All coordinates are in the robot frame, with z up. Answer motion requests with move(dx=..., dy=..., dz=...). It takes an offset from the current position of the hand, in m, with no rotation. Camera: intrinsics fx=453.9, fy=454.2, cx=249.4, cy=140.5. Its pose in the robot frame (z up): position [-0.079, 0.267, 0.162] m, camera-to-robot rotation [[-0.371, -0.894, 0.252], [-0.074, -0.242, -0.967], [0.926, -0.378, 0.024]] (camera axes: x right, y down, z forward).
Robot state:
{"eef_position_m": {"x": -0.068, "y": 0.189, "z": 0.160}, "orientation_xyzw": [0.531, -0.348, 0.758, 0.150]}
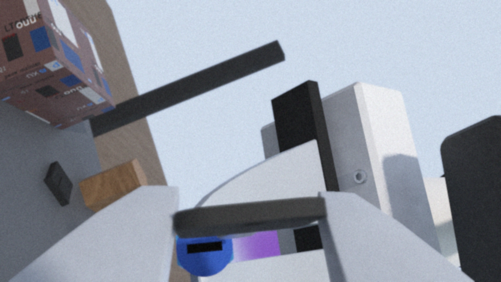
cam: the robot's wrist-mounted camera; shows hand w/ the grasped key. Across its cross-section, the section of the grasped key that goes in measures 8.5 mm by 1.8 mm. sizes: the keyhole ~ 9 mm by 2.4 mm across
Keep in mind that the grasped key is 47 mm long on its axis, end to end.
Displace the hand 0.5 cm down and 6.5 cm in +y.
move(dx=0.000, dy=0.065, dz=-0.005)
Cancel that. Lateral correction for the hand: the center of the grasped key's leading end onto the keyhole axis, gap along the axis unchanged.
move(dx=0.000, dy=0.001, dz=-0.007)
